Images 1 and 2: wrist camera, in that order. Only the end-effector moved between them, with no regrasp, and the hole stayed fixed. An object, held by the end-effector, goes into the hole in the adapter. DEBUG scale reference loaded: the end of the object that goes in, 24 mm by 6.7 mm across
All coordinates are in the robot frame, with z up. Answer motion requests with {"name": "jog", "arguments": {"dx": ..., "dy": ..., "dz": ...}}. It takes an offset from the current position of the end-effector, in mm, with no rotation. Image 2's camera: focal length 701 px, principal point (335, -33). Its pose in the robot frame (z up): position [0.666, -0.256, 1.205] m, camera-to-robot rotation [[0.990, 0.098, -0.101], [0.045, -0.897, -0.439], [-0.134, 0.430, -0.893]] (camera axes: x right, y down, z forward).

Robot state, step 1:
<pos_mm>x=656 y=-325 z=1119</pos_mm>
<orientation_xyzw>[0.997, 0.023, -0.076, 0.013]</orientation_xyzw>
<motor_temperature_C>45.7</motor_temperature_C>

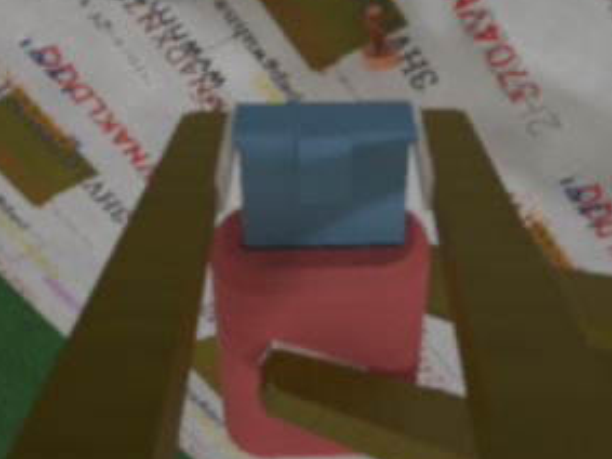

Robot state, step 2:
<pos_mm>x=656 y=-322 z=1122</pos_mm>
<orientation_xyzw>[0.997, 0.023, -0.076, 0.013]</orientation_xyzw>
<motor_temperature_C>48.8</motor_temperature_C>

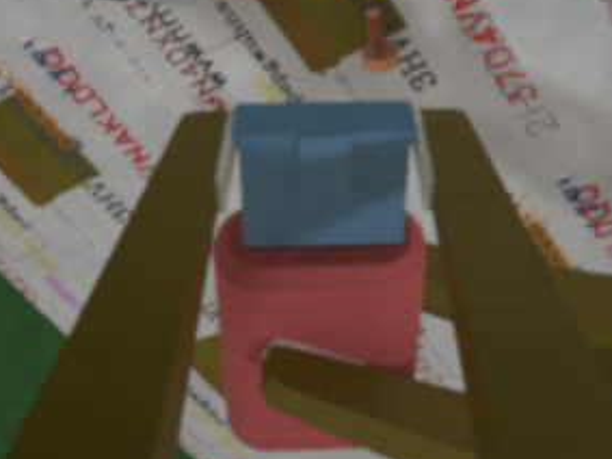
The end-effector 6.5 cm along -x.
{"name": "jog", "arguments": {"dx": -65, "dy": 0, "dz": 0}}
